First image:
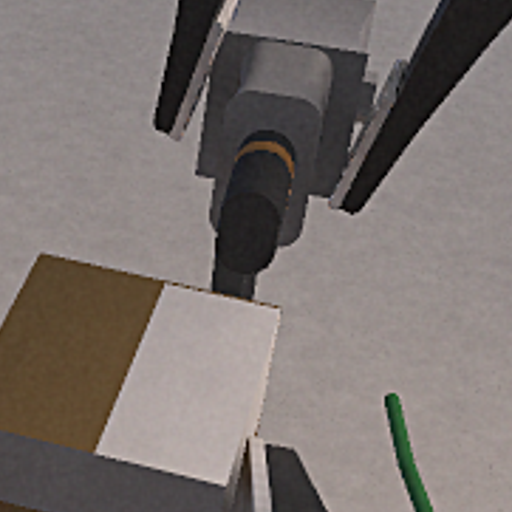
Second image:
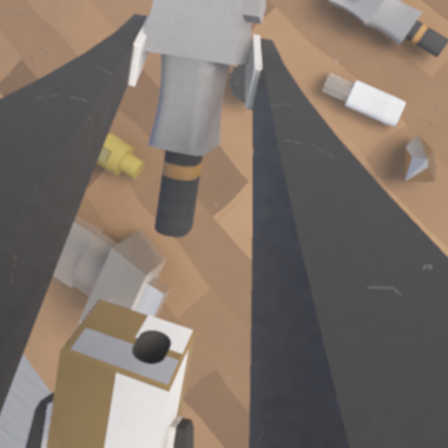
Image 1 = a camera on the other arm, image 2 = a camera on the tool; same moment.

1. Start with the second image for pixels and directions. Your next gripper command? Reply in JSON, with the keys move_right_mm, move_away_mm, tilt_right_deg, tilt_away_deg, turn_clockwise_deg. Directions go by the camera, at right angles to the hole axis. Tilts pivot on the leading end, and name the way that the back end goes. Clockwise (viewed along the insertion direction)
{"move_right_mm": -0.4, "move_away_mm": -1.7, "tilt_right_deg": 2, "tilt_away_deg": -9, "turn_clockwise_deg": -1}

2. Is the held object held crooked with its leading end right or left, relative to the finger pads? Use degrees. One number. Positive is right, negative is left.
+3

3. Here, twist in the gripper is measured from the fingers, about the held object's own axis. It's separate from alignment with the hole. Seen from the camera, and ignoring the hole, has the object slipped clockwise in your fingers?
Yes

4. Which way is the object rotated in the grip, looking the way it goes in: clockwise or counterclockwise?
clockwise

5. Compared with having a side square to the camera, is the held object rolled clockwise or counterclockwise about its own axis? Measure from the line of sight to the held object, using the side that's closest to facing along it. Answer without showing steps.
Clockwise
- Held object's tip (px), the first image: (247, 233)
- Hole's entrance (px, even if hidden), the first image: (197, 364)
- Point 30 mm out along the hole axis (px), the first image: (250, 218)
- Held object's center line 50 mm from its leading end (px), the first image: (285, 93)
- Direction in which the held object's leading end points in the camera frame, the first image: [-0.21, 0.52, -0.83]
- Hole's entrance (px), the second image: (152, 346)
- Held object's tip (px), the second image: (173, 228)
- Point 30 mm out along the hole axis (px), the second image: (171, 229)
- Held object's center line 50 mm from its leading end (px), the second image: (204, 14)
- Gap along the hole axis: 29 mm
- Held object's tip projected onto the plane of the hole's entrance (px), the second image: (154, 341)
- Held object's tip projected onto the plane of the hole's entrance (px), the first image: (195, 376)

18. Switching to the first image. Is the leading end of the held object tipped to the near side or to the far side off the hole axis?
Near side
